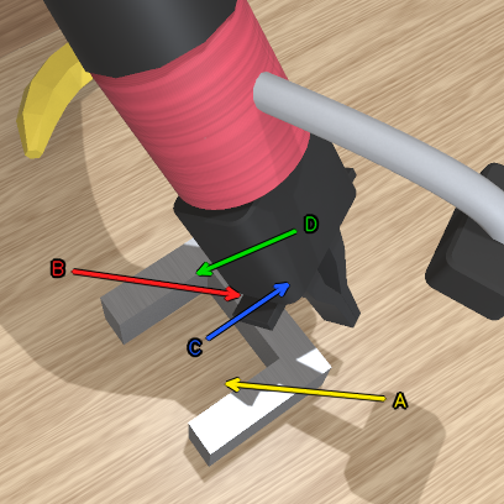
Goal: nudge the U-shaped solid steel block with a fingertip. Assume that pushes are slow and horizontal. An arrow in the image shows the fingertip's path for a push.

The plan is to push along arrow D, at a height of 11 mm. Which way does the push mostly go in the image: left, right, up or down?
left

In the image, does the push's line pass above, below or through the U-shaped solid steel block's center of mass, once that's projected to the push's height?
Above it

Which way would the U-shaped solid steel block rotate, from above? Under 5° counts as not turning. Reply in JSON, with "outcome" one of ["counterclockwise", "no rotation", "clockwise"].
{"outcome": "counterclockwise"}
